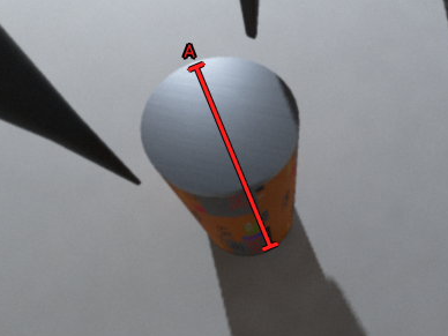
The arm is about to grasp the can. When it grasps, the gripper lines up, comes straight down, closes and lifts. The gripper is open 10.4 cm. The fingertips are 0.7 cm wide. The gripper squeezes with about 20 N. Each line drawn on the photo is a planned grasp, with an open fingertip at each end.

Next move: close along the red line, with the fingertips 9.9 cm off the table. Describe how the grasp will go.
It's held firmly, and lifts cleanly.
